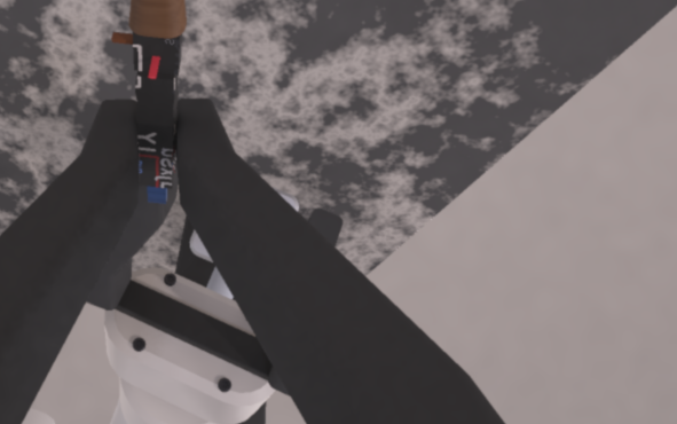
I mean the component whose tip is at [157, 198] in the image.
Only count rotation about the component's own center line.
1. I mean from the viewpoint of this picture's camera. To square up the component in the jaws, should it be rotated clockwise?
no
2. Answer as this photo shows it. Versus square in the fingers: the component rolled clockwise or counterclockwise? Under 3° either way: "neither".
clockwise
